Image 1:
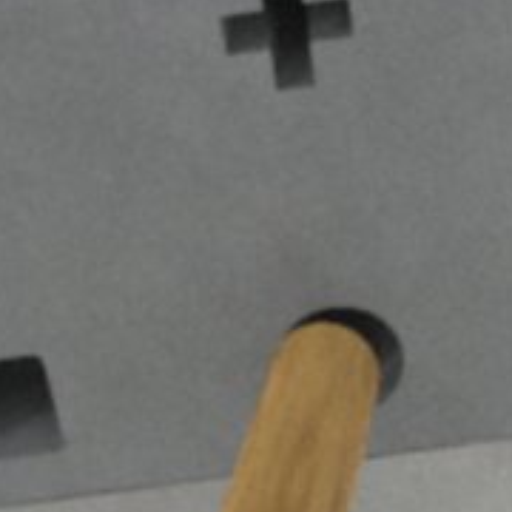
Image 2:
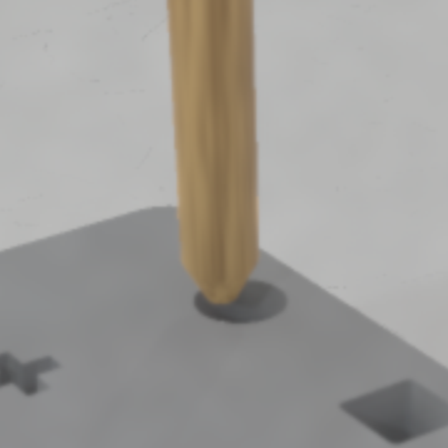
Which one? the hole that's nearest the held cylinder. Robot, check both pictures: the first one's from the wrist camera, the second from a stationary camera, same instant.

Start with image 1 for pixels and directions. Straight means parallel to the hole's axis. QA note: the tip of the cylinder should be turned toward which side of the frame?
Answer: Left

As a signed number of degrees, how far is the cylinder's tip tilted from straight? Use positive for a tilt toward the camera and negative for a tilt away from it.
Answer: -6°

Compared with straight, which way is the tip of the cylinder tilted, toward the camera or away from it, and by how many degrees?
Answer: Away from the camera, 6°

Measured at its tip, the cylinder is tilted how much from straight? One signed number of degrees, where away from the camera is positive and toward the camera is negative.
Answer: +6°

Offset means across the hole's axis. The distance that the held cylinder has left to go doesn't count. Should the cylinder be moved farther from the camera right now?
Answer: Yes

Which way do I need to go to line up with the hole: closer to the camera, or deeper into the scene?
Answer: Deeper into the scene.
